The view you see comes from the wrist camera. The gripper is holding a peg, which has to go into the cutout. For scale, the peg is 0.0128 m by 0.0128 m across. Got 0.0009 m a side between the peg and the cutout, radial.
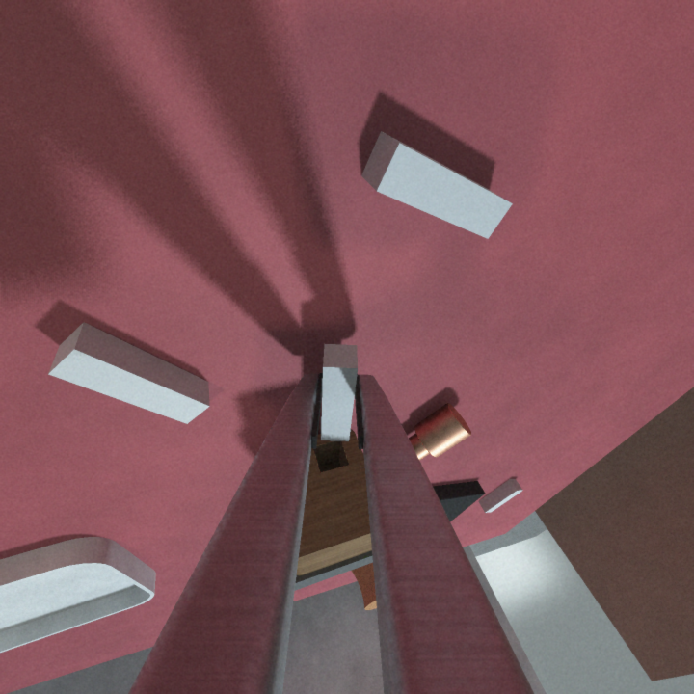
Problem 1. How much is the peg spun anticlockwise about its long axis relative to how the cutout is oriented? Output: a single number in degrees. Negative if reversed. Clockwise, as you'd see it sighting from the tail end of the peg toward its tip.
-18

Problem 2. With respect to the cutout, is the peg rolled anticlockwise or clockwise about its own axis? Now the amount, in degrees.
clockwise, 18 degrees

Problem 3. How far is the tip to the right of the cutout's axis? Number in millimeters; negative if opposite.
+1.9

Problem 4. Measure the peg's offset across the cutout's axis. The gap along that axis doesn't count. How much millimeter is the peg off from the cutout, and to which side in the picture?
1.9 mm to the right

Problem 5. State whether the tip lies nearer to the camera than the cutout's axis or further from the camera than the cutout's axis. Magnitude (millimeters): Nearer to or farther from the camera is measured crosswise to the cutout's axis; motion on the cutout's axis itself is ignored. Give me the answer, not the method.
further, 2.5 mm

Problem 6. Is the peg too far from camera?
Yes

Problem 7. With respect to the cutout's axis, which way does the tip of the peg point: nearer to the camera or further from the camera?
nearer

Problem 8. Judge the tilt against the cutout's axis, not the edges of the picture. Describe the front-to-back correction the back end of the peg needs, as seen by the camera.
Leaning toward the camera

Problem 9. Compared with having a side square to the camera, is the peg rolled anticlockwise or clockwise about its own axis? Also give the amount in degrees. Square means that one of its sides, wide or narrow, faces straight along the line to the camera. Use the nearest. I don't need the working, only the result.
anticlockwise, 2 degrees

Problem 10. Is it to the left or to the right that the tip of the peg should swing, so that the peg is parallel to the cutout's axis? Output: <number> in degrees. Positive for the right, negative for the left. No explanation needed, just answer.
+1

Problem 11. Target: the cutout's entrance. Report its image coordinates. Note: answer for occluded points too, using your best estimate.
[330, 455]

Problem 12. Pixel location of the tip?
[335, 429]

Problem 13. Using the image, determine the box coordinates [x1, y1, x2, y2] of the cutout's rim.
[313, 439, 348, 472]

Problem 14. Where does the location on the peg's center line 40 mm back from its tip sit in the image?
[339, 370]

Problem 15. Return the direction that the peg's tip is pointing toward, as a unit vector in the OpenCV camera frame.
[-0.06, 0.74, 0.67]

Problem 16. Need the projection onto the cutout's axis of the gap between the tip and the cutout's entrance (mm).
20.3 mm

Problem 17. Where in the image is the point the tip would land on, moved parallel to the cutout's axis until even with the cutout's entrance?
[334, 451]

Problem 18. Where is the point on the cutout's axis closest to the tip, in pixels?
[331, 433]
